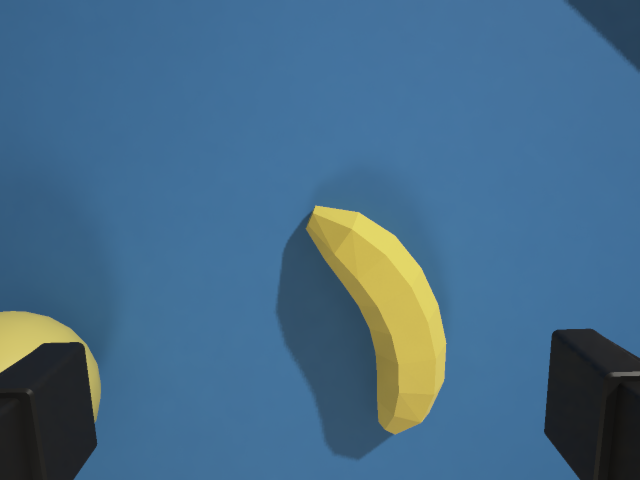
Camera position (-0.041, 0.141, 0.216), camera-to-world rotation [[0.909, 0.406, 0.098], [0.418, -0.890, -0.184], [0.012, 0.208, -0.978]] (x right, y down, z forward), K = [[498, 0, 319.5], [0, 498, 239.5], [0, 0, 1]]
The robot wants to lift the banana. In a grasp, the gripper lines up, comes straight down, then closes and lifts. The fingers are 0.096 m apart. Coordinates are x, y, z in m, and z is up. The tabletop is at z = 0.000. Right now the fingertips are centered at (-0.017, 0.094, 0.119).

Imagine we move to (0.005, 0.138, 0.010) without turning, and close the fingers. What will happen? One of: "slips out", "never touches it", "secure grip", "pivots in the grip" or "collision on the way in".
slips out

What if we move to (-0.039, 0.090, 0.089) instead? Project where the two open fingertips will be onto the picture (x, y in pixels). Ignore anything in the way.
(61, 318) and (419, 309)

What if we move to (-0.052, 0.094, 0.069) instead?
(57, 267) and (373, 259)

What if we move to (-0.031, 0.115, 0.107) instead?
(91, 266) and (519, 255)

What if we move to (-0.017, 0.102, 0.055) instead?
(183, 277) and (470, 269)
